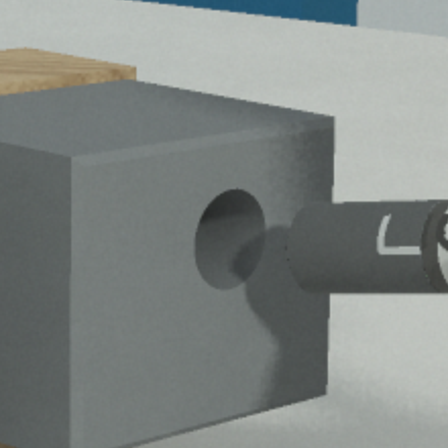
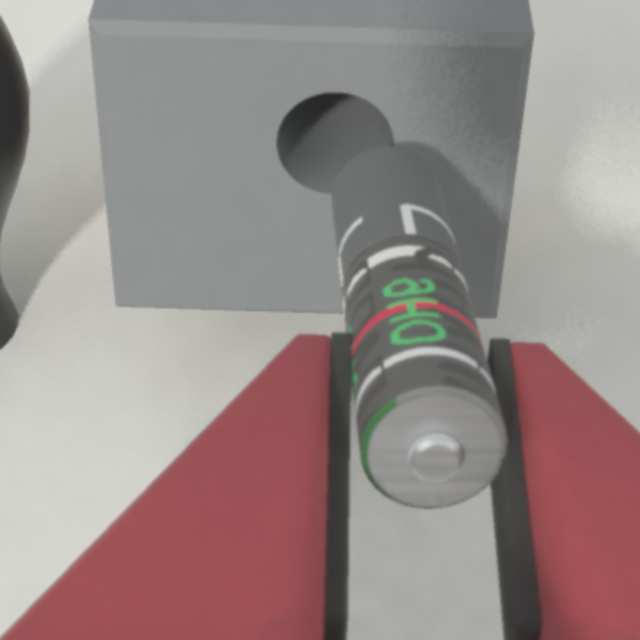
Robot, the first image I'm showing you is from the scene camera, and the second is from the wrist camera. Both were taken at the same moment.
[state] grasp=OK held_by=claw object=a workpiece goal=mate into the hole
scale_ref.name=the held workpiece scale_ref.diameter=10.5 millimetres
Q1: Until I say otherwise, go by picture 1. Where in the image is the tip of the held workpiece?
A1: (313, 248)

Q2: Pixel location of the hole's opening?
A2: (230, 239)

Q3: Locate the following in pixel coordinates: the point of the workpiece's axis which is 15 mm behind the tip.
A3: (418, 247)

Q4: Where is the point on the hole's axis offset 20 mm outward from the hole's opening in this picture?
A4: (361, 269)

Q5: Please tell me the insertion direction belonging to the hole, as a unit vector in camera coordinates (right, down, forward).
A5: [-0.76, -0.19, 0.62]

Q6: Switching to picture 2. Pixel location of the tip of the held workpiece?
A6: (385, 196)

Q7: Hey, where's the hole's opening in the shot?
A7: (335, 144)

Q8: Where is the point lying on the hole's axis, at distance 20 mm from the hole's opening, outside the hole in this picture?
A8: (331, 263)

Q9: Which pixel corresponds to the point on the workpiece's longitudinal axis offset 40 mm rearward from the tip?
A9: (428, 421)

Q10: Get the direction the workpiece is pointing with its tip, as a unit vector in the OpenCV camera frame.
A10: [-0.04, -0.55, 0.83]

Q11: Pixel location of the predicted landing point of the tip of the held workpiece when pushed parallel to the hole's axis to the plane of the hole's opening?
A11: (384, 149)

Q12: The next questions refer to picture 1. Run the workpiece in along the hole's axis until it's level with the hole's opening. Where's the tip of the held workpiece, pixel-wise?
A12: (260, 236)

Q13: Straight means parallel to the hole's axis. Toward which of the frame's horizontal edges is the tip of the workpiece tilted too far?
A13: Toward the bottom edge

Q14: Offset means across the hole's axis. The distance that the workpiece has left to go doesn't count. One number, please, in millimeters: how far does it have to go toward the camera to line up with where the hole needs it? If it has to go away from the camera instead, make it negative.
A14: +5 mm

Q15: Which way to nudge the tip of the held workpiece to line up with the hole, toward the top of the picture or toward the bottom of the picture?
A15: Down

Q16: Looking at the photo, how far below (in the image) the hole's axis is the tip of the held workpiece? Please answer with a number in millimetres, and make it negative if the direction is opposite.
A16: -1
